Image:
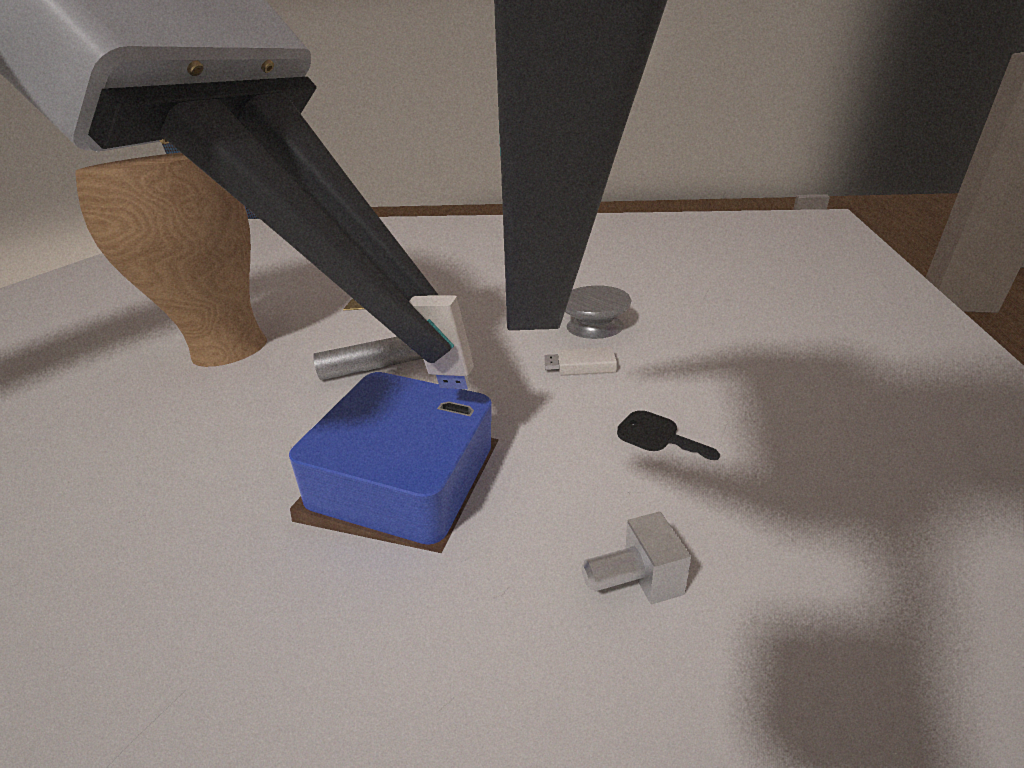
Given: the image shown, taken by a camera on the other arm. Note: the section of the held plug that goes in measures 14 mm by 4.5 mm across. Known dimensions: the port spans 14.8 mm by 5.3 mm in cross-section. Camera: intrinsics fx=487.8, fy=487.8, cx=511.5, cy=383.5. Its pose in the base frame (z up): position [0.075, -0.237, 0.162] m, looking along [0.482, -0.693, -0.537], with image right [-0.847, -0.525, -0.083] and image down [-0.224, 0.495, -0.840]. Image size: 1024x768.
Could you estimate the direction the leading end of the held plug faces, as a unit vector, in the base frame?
[-0.02, -0.11, -0.99]

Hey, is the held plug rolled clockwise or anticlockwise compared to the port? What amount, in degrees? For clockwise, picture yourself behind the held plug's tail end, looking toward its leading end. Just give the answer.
1° anticlockwise

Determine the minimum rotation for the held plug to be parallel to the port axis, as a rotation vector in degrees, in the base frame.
[8, -8, 1]

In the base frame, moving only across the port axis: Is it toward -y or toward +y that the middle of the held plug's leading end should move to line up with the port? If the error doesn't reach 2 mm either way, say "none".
none

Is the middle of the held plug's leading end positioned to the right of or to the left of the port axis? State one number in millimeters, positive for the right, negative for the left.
0.0

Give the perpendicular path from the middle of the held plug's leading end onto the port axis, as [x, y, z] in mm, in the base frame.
[0.1, -0.2, 0.0]

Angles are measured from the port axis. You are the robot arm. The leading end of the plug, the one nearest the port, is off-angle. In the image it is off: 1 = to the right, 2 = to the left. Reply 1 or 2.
1

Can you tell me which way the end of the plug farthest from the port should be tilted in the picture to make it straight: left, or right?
Right
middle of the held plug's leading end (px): [455, 385]
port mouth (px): [456, 408]
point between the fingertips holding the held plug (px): [448, 347]
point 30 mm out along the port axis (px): [454, 353]
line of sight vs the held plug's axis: 55°
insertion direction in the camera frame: [-0.04, 0.82, 0.57]
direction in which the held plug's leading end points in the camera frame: [0.16, 0.79, 0.60]
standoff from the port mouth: 13.0 mm
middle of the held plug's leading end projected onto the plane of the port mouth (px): [456, 408]
